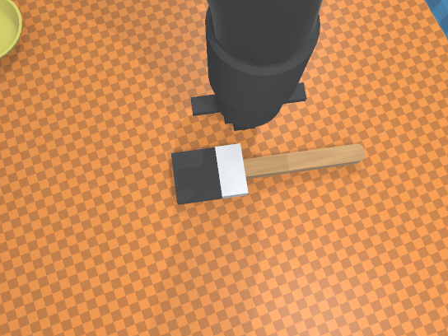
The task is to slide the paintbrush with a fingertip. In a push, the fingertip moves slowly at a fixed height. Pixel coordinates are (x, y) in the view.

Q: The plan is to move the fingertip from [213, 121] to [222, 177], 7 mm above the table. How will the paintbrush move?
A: It slides, and turns counterclockwise by about 15° (seen from above).
